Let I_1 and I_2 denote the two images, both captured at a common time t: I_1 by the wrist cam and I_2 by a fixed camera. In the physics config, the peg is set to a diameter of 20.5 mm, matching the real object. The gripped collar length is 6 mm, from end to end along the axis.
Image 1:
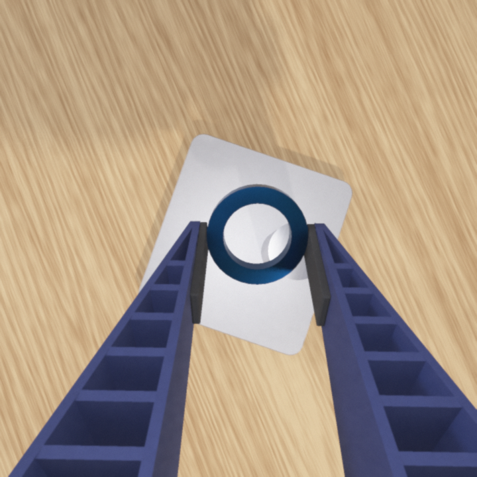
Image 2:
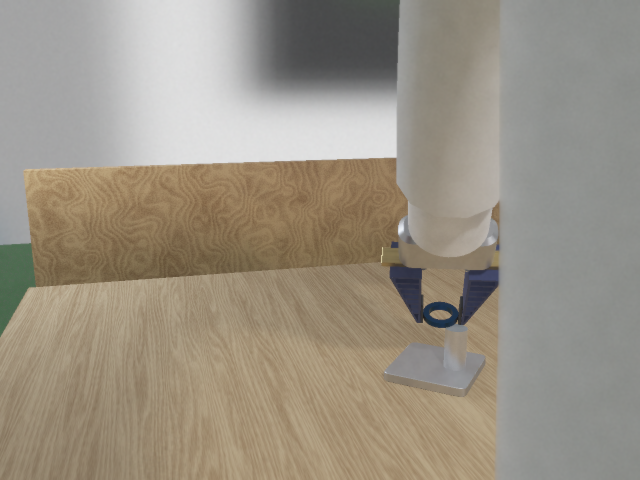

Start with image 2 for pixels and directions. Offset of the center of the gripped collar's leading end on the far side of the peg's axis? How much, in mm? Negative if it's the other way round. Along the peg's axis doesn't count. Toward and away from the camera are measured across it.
4.9
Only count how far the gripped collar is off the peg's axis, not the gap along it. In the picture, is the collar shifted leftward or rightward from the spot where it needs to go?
It's shifted leftward.
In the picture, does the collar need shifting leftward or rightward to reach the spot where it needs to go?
It needs shifting rightward.
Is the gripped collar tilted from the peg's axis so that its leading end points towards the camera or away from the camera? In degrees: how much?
away, 19°
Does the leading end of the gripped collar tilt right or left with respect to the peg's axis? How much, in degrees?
0°
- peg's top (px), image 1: (297, 250)
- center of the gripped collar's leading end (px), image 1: (256, 232)
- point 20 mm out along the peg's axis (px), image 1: (308, 249)
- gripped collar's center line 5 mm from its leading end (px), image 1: (257, 236)
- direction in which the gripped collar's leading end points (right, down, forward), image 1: [0.01, -0.27, 0.96]
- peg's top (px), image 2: (456, 327)
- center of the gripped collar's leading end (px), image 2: (440, 317)
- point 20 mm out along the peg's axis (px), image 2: (457, 307)
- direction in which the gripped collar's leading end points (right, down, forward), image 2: [0.06, 0.85, 0.53]
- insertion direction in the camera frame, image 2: [0.00, 0.97, 0.24]
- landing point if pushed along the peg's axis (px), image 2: (440, 324)
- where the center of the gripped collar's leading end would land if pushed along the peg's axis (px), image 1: (255, 234)
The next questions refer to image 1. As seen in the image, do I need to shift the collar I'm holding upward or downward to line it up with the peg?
downward
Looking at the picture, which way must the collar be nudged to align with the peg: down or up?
Down
